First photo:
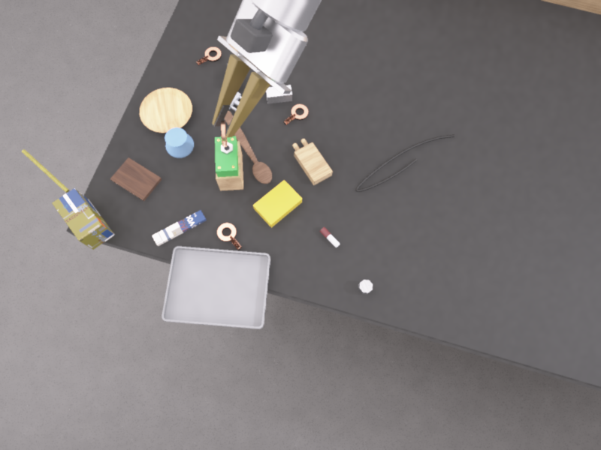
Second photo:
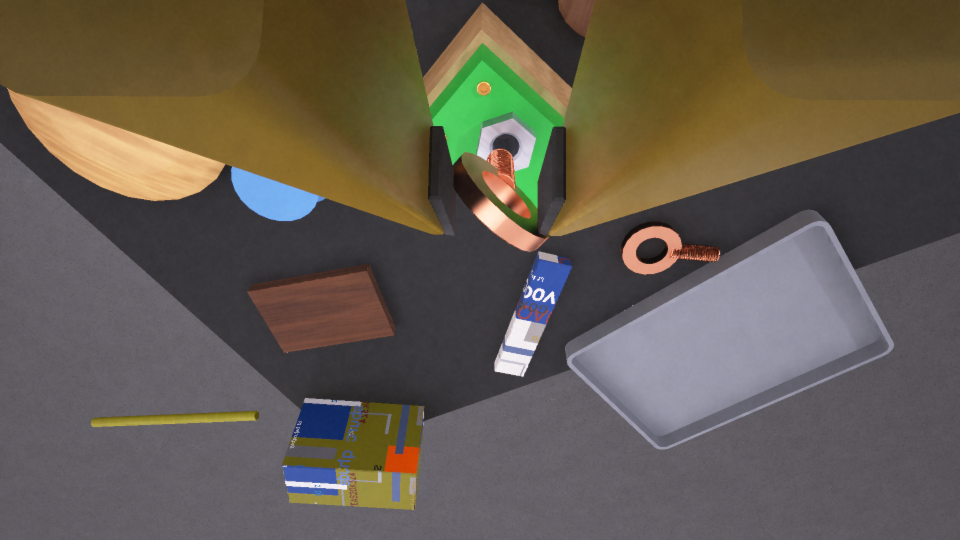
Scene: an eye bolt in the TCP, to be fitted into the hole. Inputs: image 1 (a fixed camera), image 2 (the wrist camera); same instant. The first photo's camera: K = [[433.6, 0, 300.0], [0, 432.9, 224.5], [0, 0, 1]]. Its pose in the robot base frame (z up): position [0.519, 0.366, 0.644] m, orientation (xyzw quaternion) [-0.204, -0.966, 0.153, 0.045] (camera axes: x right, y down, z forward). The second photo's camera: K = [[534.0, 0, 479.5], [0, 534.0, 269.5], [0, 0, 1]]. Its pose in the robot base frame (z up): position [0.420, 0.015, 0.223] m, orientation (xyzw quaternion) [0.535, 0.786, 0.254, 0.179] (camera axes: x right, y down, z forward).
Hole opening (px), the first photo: [226, 147]
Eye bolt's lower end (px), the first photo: [224, 144]
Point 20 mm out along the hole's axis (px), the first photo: [224, 140]
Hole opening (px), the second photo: [505, 148]
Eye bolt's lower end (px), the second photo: [500, 161]
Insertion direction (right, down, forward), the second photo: [0.01, -0.59, 0.81]
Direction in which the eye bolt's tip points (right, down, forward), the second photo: [0.03, -0.47, 0.88]
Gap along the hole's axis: 6.9 mm
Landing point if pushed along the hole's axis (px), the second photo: [499, 151]
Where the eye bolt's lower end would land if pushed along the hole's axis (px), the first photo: [225, 147]
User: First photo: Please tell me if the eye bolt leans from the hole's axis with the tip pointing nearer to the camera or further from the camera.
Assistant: Nearer
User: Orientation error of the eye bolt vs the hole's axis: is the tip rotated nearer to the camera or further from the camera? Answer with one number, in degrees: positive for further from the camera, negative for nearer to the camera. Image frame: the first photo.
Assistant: -5
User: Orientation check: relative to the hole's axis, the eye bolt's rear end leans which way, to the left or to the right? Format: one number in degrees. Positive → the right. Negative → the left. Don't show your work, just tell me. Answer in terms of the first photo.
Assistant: 7
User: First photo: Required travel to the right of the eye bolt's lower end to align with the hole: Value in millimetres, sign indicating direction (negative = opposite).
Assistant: 1.9
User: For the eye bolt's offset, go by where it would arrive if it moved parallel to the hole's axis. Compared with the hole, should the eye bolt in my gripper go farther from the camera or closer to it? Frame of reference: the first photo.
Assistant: It should go closer to the camera.
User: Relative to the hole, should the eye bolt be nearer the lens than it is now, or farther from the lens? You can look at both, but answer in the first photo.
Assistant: Nearer
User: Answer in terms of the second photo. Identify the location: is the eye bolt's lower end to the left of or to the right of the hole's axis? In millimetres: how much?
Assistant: Left, 2.0 mm
